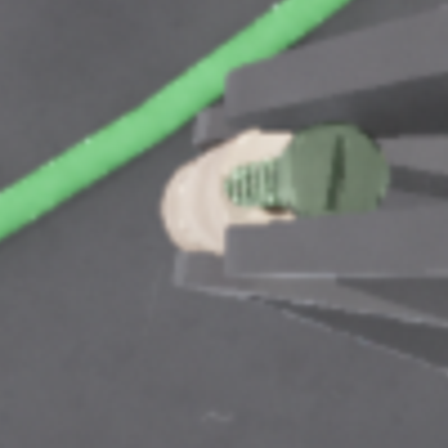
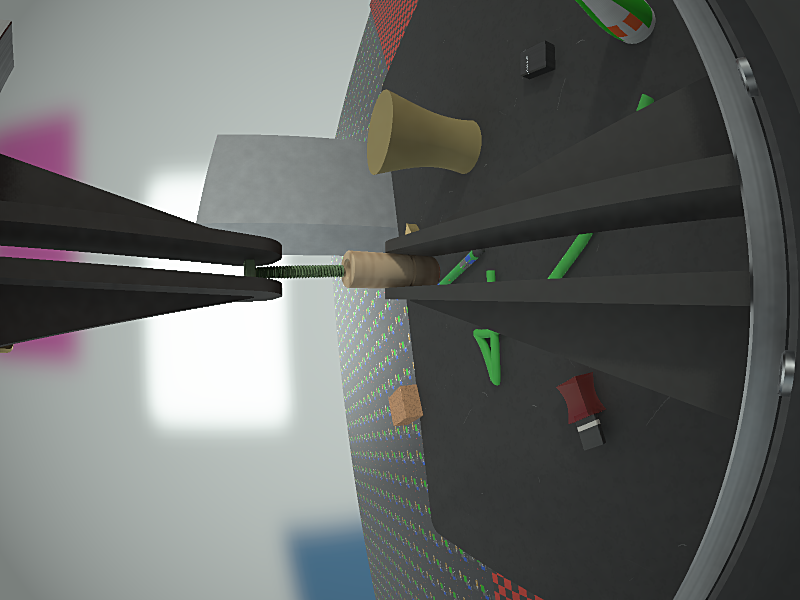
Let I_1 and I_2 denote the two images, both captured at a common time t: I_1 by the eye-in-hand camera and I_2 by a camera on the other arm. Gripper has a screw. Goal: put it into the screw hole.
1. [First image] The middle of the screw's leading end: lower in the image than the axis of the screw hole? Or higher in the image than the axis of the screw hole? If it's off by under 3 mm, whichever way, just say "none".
none
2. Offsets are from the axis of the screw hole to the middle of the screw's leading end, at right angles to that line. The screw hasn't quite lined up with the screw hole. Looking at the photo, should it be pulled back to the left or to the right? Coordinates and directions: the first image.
It should be pulled back to the right.
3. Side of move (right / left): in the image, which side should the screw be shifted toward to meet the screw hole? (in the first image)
Right
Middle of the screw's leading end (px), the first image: [245, 185]
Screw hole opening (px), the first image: [279, 188]
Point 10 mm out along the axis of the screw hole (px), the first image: [306, 179]
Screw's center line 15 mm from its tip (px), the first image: [285, 180]
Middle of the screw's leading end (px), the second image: [342, 270]
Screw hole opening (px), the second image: [346, 269]
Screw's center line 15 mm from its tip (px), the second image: [295, 271]
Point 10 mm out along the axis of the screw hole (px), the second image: [314, 268]
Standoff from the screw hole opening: 0.2 mm
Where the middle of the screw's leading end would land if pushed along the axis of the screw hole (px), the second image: [343, 271]
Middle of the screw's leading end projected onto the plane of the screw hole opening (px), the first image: [244, 186]
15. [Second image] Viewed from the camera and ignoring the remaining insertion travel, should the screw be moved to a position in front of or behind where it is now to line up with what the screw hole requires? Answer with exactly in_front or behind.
in_front
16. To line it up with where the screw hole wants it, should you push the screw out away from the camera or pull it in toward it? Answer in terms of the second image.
Pull in
